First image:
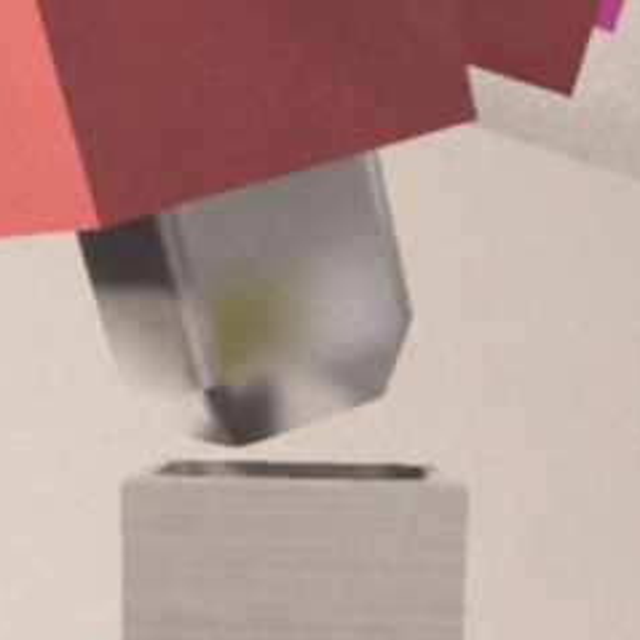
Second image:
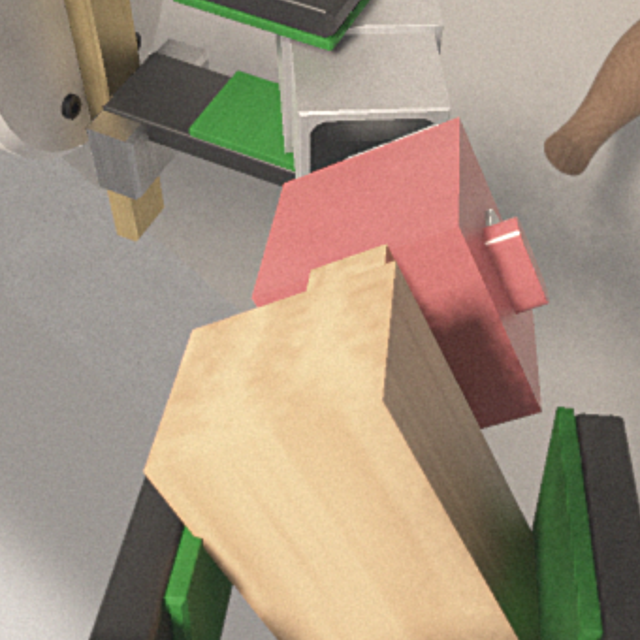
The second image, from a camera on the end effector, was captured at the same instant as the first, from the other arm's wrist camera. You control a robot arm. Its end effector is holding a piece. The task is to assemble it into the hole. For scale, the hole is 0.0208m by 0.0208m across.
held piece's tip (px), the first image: (278, 414)
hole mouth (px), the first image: (295, 470)
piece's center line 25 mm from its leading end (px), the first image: (197, 96)
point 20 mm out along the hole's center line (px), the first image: (300, 202)
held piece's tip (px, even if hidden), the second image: (415, 177)
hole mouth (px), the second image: (371, 168)
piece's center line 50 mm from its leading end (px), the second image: (400, 368)
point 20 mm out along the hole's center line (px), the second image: (385, 258)
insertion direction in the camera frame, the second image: [-0.11, -0.81, 0.58]
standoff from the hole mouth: 4 mm
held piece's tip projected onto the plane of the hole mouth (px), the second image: (412, 160)
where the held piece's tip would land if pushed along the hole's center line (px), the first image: (277, 464)
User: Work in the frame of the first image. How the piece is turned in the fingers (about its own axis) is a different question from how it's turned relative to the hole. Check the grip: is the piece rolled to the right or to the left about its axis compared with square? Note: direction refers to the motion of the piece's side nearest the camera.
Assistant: right
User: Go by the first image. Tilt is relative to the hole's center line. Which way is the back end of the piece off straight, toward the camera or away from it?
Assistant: Toward the camera, by 10.8°.
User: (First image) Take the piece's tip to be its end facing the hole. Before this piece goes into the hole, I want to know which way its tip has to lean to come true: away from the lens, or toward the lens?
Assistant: Toward the lens
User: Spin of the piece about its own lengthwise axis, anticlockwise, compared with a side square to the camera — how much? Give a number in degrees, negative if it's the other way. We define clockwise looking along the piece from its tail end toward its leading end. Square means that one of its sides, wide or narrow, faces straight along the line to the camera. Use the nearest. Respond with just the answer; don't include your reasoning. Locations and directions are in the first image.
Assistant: 24.1
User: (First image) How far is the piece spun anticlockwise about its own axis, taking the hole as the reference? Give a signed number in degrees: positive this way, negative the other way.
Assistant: 26.6
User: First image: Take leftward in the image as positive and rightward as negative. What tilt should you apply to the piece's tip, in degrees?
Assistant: 15.0°
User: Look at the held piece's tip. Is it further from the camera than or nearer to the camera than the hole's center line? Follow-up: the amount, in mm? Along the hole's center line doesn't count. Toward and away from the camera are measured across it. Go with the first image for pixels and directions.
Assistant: further, 7 mm
